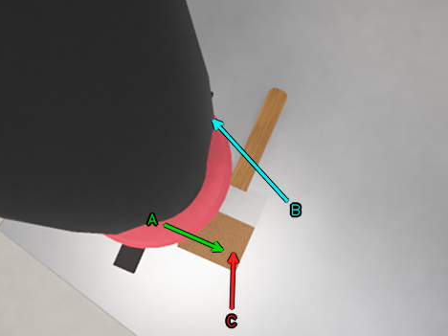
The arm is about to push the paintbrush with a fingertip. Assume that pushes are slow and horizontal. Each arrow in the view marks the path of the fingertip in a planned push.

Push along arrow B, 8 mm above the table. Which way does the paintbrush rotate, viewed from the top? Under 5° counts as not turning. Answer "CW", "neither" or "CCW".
CCW
